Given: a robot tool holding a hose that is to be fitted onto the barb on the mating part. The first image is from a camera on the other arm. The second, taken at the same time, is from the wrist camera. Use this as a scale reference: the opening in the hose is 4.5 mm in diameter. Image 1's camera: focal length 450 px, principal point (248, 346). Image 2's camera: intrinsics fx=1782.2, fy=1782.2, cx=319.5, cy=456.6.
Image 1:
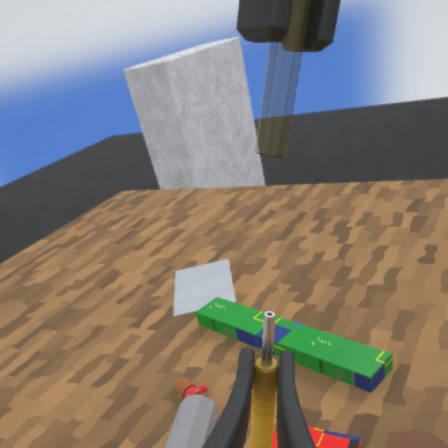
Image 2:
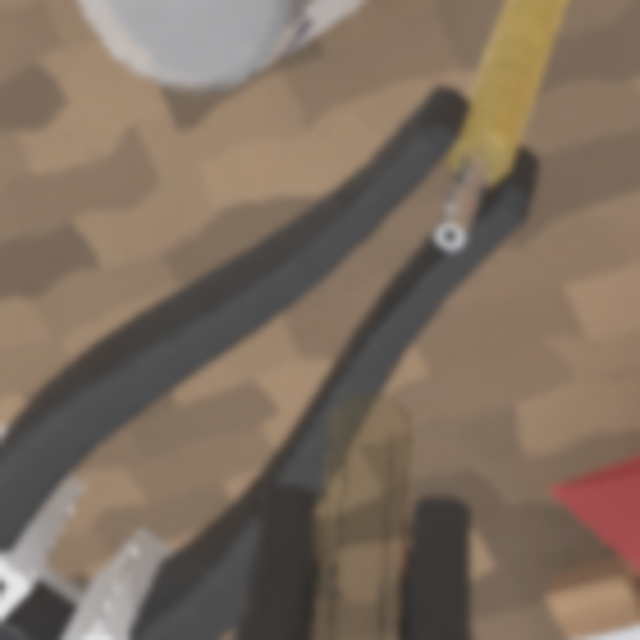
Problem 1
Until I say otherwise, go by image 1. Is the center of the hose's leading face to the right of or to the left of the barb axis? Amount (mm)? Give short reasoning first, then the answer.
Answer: Leading end at (270, 155), barb at (269, 314)
Gap along the axis ≈ 46.3 mm
Pushed straight on, it lands at (262, 306)
Its miss has a component of 7.9 px left
Scale that way ≈ 3.14 px/mm
Offset = 7.9 / 3.14 = 2.5 mm
=> 2.5 mm left
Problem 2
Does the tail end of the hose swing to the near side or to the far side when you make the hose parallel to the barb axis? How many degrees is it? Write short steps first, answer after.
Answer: If it were straight, the hose would be seen about 76° from end-on
It's seen about 86° from end-on
Its tail end leans 86 - 76 = 10° to the far side, so its leading end points to the near side
=> 10° to the near side
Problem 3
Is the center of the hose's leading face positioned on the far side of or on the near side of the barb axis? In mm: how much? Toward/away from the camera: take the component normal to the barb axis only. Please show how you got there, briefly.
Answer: Image 1: leading end at (270, 155), barb at (269, 314)
Image 2: leading end at (371, 425), barb at (450, 236)
Let g be the gap along the axis, d the offset away from image 1's camera, and s the offset to the right in image 1
s ≈ -2.5 mm
In image 1 it looks 41.2 mm out along the axis: 0.84 g + 0.54 d + 0.01 s = 41.2
In image 2 it looks 20.1 mm out along the axis: 0.52 g - 0.79 d + 0.31 s = 20.1
Solving: g = 46.4 mm, d = 4.1 mm
=> 4.1 mm to the far side
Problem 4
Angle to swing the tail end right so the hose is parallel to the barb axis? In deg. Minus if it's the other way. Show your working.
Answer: Leading end at (270, 155)
20 mm back along its center line: (283, 65)
If it were straight, that would be at (275, 64)
The difference has a component of 8.3 px right
At about 4.22 px/mm, that's 8.3 / 4.22 = 2.0 mm
Its tail end leans asin(2.0 / 20) = 6° that way, so its leading end points left
=> -6
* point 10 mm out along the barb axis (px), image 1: (271, 286)
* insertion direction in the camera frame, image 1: [-0.03, 0.80, 0.60]
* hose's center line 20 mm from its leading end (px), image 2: (362, 543)
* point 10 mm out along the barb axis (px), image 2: (434, 279)
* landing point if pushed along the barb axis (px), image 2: (455, 202)
